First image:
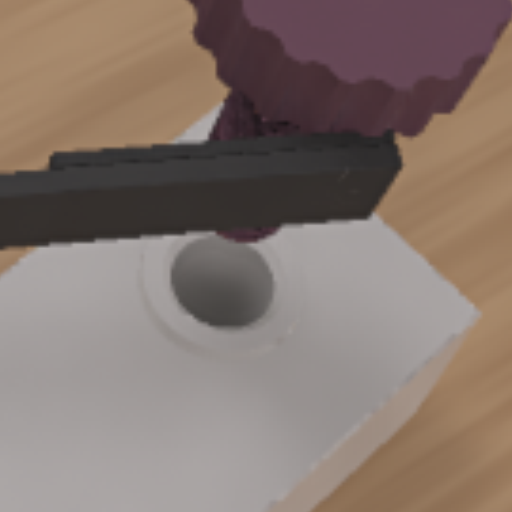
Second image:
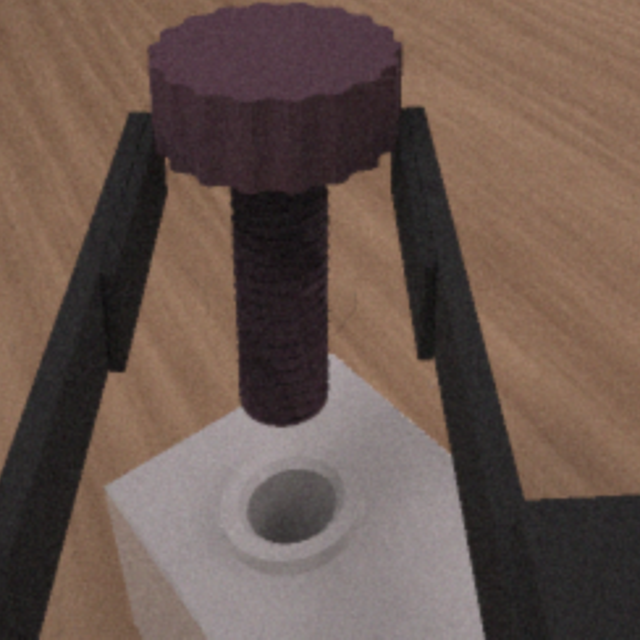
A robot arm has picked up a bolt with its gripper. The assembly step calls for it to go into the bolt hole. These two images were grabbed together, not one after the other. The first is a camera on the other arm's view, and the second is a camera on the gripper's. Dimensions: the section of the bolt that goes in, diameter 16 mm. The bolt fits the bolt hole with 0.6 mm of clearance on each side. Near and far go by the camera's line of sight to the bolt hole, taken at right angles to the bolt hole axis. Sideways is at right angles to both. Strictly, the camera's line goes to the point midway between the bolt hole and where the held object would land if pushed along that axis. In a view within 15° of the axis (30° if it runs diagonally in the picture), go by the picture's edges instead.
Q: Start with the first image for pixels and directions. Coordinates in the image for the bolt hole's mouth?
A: (224, 276)
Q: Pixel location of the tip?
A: (239, 196)
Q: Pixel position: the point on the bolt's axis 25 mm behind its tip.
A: (281, 114)
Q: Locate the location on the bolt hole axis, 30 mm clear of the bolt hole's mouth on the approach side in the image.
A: (266, 176)
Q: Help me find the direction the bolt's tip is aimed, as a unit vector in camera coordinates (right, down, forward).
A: [-0.04, 0.36, 0.93]
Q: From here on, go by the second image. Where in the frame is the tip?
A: (284, 396)
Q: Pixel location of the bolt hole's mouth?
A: (291, 498)
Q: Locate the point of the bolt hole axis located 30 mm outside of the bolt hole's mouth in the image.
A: (273, 371)
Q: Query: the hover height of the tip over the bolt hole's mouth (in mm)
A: 27.9
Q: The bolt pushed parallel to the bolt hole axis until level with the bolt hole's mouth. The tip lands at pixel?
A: (300, 515)
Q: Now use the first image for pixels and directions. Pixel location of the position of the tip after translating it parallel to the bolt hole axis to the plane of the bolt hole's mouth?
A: (202, 288)
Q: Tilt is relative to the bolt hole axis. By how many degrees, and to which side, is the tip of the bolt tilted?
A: 3° to the left
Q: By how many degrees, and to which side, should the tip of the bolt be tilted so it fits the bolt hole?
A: 3° to the right
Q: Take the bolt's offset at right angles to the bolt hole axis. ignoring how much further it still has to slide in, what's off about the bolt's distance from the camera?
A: it's too close
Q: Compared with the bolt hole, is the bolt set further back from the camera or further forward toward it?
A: Further forward
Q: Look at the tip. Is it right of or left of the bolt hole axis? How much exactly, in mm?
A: 2.5 mm left
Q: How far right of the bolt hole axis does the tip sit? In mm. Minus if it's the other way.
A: -2.5
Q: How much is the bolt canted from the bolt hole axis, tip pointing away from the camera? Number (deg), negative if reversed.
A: 4
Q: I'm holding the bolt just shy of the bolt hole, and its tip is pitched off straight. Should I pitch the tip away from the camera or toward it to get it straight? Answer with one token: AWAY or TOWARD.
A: TOWARD
